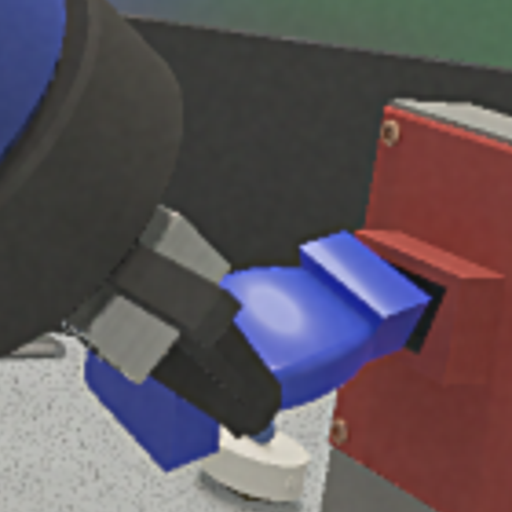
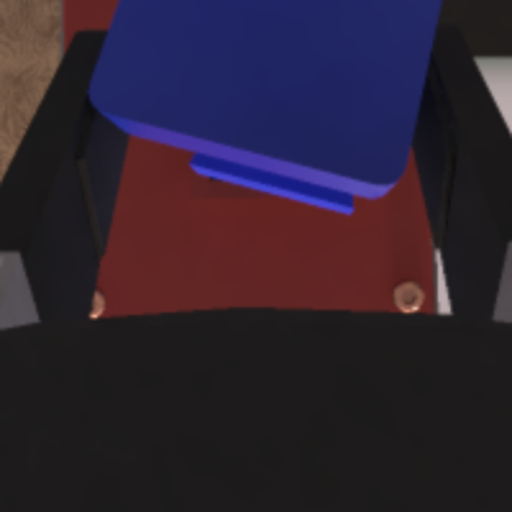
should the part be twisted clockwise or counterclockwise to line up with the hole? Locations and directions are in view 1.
counterclockwise
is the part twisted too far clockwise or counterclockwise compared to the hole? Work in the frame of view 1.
clockwise
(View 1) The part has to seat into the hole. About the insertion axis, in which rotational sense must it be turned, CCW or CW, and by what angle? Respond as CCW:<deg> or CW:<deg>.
CCW:16.0
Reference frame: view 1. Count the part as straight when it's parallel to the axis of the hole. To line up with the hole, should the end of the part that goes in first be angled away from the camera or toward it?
away
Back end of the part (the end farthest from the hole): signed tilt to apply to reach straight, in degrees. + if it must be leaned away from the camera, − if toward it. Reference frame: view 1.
-3.6°
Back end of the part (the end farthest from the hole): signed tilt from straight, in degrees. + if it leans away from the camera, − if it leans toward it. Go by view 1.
3.6°
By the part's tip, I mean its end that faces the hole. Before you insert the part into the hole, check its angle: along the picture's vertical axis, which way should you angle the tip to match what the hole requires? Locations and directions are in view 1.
Down
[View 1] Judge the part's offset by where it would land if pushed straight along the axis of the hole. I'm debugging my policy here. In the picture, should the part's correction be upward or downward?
Downward
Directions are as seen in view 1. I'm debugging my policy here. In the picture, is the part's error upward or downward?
Upward
